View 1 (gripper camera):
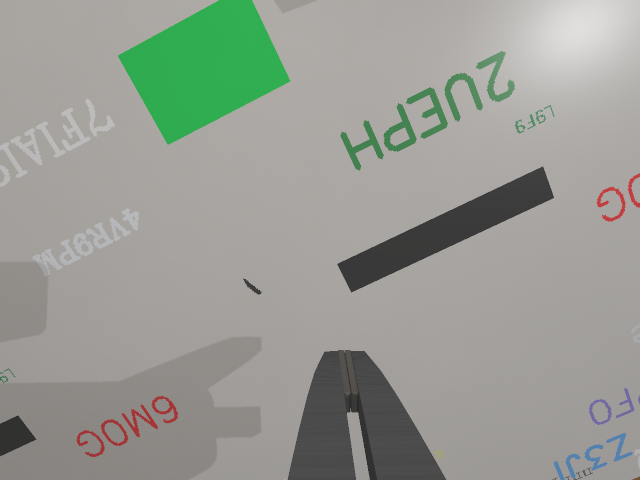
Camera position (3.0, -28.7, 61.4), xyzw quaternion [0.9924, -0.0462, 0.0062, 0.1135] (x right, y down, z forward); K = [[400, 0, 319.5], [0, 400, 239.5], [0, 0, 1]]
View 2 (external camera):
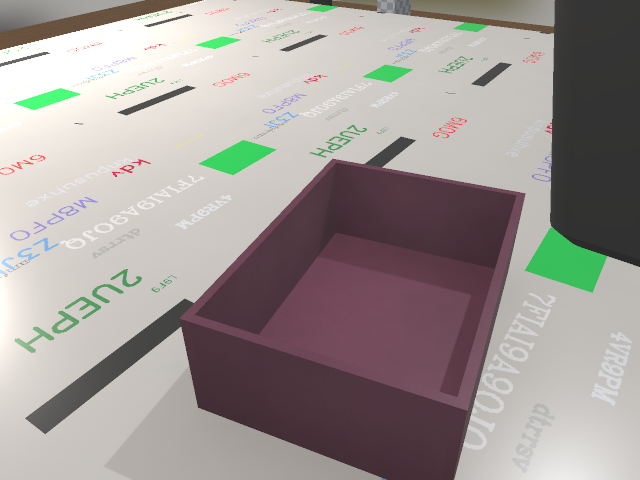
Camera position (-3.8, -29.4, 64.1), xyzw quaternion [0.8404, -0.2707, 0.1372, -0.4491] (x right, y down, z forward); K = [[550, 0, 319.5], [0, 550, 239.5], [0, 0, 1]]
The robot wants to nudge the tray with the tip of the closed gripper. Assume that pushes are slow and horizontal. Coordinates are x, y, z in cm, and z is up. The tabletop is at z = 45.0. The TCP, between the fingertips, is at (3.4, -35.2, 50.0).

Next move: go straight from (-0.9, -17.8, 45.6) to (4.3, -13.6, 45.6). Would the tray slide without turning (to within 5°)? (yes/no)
no
